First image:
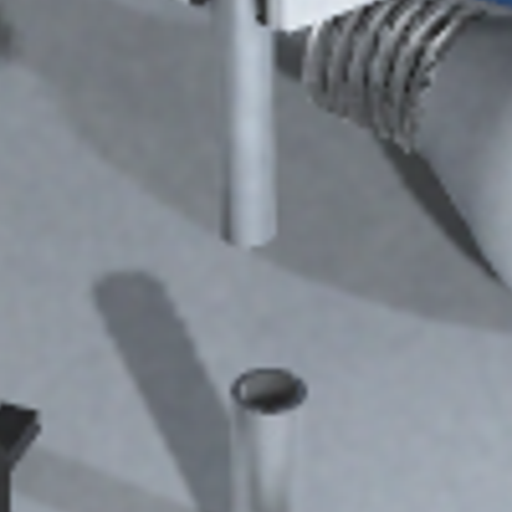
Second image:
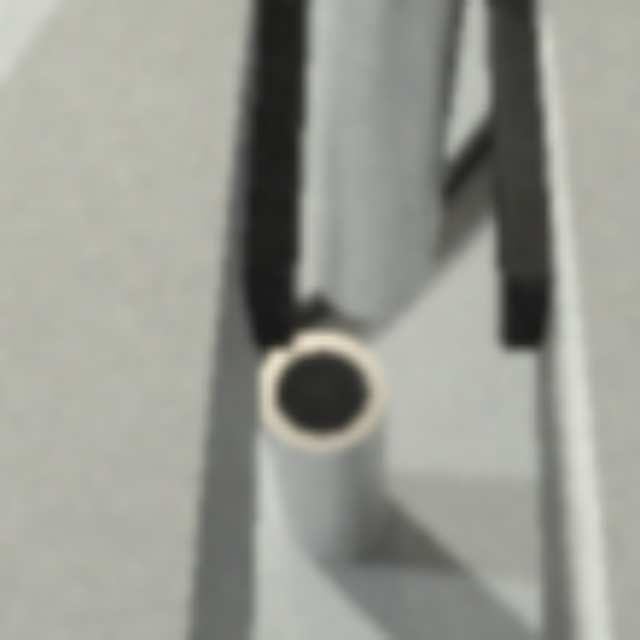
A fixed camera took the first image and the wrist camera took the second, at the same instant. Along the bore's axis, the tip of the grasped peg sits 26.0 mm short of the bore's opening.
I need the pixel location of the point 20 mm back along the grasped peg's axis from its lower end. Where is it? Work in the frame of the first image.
(244, 111)
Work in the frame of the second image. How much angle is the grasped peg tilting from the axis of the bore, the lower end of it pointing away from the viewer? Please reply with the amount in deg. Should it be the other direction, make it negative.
0
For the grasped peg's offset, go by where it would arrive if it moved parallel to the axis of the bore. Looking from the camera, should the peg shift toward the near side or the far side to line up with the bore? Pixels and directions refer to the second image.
Far side
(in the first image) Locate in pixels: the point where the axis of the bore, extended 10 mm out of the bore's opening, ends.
(270, 335)
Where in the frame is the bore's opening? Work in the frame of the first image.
(268, 390)
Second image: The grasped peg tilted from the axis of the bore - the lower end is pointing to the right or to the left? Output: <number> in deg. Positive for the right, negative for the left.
-2
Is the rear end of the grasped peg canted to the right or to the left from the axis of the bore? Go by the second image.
Right
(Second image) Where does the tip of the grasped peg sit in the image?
(373, 267)
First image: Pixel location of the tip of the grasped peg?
(247, 230)
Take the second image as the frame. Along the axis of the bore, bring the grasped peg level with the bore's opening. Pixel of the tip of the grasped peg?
(376, 407)
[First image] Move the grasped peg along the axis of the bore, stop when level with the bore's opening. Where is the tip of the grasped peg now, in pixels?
(244, 376)
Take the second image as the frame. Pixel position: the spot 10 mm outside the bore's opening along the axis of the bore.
(316, 343)
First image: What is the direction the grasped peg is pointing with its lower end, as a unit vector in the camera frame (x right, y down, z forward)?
[0.03, 0.71, 0.70]
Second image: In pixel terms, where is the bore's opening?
(321, 391)
